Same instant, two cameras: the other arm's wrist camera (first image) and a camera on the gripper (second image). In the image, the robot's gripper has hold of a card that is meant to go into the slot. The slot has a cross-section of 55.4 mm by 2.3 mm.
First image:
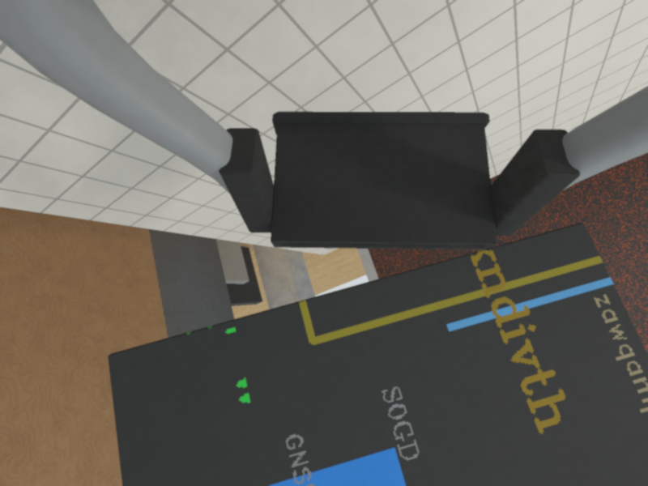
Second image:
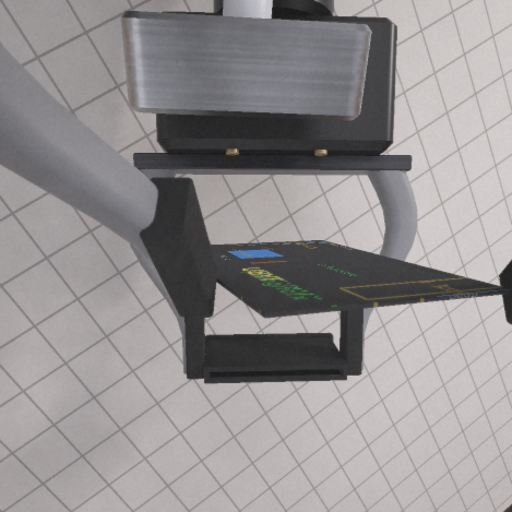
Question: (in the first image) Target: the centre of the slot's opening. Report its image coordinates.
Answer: (381, 245)
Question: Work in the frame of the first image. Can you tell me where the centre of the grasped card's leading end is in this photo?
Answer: (352, 286)
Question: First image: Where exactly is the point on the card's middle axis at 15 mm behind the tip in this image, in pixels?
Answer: (395, 430)
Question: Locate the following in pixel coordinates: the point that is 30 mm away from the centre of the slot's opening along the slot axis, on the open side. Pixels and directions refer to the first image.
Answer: (383, 359)
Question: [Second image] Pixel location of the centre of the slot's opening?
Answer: (276, 374)
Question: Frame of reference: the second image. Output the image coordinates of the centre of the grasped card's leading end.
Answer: (251, 244)
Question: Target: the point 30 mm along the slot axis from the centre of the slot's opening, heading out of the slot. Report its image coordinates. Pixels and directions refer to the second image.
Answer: (284, 406)
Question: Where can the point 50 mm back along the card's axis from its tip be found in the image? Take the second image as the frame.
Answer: (315, 269)
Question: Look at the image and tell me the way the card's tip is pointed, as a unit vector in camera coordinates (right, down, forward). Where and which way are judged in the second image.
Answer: [-0.35, -0.28, 0.89]
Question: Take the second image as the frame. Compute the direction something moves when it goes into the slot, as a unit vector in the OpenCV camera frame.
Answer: [-0.07, -0.30, 0.95]
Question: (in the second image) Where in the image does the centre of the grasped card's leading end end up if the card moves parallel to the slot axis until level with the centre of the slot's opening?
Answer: (249, 237)
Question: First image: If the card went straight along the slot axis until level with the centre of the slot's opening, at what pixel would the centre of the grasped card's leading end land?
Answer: (352, 133)
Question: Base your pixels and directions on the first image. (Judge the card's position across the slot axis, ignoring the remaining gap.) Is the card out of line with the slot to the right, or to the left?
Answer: left
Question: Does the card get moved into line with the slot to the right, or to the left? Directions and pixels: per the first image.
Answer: right
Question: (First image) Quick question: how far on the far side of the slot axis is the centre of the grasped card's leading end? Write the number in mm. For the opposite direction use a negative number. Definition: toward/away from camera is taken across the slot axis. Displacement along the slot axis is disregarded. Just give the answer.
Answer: -57.5
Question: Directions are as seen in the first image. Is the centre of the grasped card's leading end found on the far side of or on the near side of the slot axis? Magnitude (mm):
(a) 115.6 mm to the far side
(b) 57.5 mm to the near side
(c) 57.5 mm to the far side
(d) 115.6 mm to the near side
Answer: b
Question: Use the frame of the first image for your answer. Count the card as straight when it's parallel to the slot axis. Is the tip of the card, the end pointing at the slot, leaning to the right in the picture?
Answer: No
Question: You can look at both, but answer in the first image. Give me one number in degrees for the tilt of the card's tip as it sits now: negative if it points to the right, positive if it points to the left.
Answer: +16.3°
